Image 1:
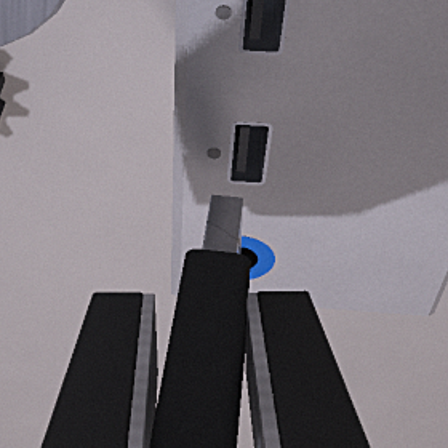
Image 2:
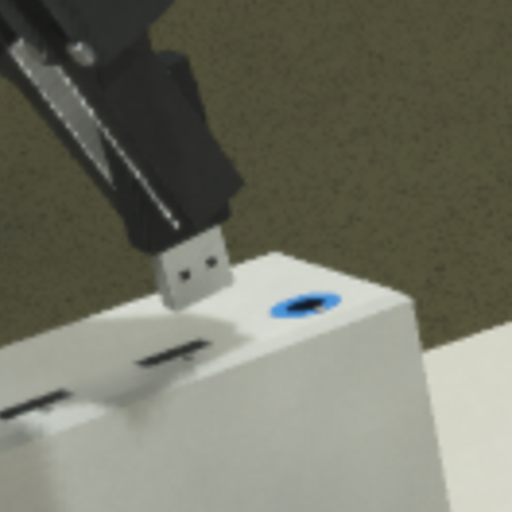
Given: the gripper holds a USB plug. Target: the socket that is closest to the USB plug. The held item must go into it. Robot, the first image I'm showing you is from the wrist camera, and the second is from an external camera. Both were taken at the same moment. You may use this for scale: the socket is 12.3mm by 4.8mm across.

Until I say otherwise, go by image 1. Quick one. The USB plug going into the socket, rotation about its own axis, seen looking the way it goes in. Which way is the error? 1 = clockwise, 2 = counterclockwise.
2
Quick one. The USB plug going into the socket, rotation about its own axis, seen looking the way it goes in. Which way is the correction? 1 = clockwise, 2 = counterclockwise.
1
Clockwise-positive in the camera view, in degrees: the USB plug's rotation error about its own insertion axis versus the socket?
-3°
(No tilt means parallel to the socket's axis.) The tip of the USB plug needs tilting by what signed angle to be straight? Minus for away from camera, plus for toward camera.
+7°
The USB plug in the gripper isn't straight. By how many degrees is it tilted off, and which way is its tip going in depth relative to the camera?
7°, tip away from the camera
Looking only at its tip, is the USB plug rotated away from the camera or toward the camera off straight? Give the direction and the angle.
Away from the camera, 7°
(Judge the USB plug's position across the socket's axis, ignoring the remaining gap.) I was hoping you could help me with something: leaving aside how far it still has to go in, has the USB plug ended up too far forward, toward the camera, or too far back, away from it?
back
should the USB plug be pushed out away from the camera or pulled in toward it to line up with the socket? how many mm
pulled in toward the camera, 5.2 mm
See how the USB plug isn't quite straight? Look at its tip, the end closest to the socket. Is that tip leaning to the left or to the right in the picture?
Right
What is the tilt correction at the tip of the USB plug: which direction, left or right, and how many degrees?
Left, 5°
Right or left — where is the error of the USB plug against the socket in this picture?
Left
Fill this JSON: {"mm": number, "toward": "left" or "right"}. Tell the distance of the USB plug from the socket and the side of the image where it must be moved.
{"mm": 3.3, "toward": "right"}
